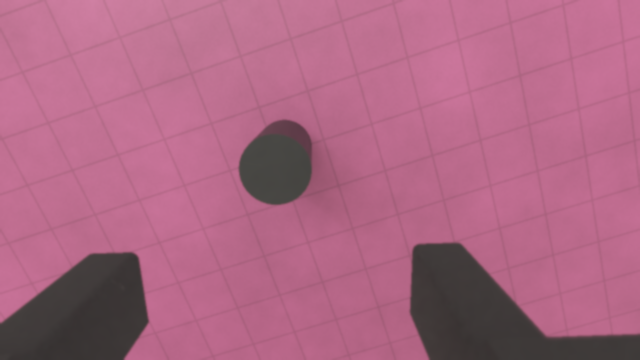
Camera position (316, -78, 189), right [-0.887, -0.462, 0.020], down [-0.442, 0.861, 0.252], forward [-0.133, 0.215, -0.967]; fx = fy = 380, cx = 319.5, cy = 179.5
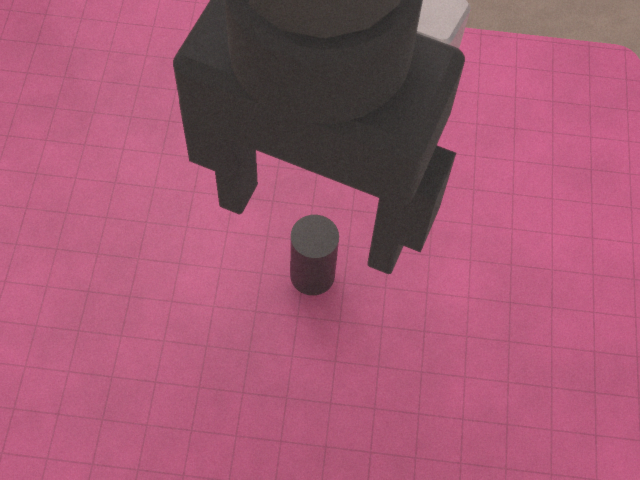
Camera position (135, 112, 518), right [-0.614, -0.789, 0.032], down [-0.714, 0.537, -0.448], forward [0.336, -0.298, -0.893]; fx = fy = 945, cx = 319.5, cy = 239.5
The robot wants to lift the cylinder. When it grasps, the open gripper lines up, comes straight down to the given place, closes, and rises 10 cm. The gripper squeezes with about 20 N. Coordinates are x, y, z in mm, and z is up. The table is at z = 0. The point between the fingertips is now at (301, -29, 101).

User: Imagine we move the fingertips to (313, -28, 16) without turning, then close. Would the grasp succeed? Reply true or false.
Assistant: true

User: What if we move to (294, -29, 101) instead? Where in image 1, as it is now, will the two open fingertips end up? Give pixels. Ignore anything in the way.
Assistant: (171, 298) and (432, 290)

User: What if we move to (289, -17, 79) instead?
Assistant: (195, 298) and (403, 291)

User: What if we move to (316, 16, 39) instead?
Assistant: (135, 281) and (290, 276)
